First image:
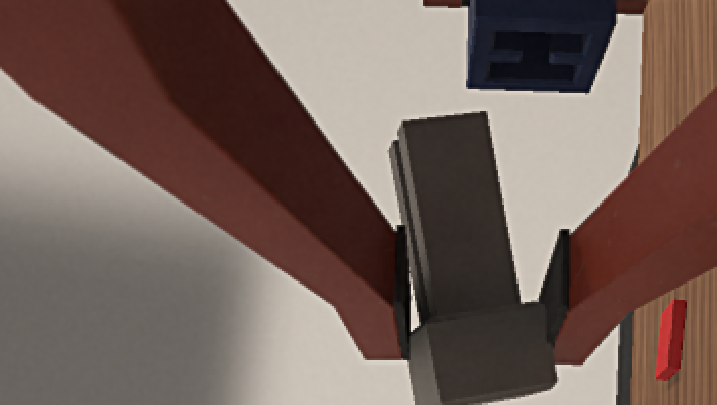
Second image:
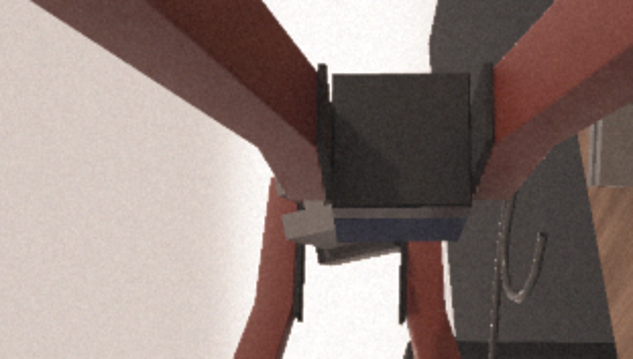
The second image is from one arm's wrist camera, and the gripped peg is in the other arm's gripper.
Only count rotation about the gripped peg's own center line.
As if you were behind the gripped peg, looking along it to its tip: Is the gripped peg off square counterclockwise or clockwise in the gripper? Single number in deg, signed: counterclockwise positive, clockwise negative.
-12.7
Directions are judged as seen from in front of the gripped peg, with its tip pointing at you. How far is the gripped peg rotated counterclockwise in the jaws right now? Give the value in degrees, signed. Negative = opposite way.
12.7
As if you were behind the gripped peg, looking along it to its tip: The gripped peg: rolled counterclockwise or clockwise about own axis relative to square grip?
clockwise
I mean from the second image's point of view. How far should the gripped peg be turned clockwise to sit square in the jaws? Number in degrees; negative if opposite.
12.7
